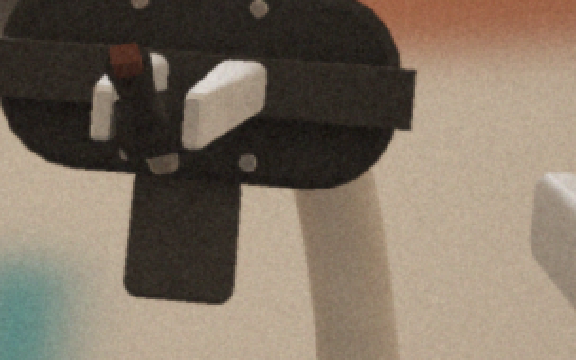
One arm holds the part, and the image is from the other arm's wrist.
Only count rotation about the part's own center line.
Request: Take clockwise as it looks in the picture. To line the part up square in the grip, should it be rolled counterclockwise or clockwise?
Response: clockwise
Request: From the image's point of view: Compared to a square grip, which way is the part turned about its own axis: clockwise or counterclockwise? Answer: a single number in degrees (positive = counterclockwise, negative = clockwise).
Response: 17.6
